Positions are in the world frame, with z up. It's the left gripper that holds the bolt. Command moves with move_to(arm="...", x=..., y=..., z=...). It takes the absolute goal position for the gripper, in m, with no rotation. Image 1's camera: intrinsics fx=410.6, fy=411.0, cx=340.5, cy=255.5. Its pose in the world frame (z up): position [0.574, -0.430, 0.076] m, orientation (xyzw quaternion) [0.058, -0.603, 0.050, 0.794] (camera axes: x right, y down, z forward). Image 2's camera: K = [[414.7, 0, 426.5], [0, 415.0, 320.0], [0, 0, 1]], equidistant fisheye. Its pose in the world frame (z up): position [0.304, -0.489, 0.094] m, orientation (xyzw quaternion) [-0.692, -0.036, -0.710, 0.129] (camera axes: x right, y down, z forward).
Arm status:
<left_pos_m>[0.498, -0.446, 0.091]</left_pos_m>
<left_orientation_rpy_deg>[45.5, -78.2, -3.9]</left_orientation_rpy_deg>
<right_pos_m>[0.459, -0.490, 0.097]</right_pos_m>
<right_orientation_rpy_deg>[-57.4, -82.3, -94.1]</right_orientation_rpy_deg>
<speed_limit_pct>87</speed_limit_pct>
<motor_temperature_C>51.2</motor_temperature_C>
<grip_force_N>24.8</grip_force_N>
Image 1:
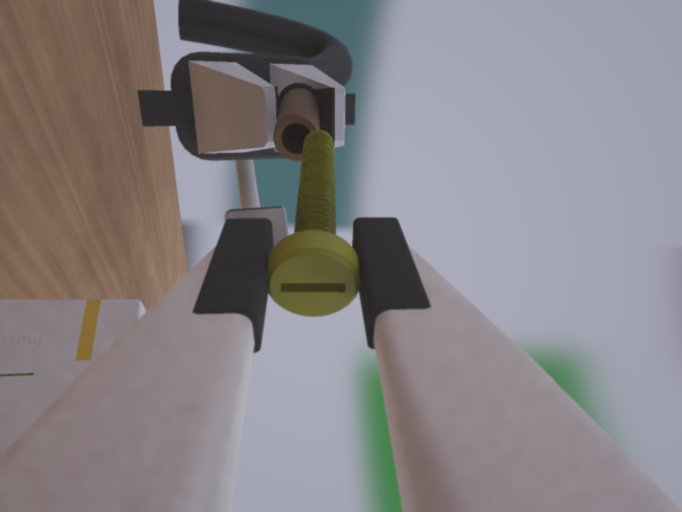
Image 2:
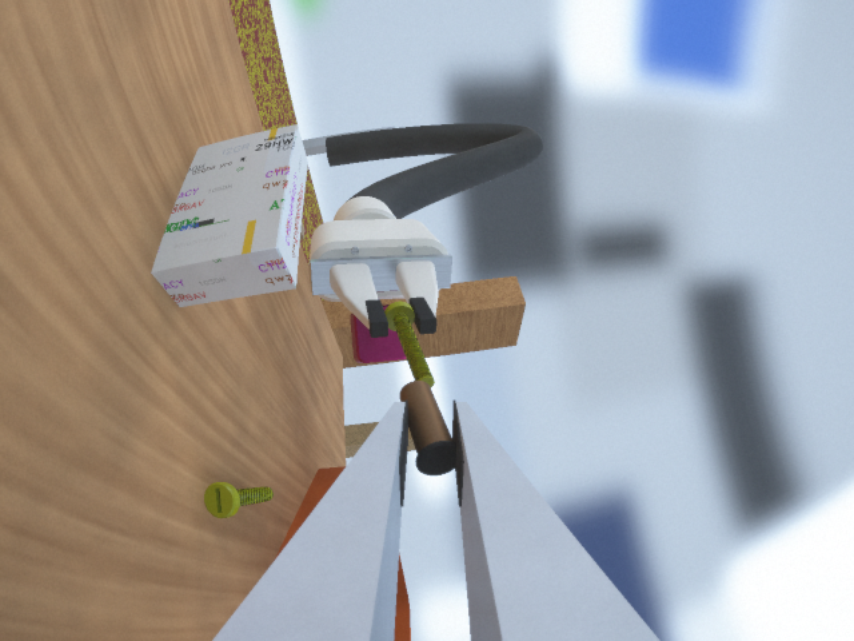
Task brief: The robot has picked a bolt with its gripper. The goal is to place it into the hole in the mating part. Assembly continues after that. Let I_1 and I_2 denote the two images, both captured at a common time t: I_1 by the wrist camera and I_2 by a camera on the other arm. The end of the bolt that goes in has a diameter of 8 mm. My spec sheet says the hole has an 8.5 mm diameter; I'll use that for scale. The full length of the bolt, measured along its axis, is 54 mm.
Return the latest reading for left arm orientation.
[45.5, -78.2, -3.9]

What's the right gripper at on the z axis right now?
0.097

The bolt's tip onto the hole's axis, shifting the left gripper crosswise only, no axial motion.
move_to(arm="left", x=0.496, y=-0.445, z=0.085)
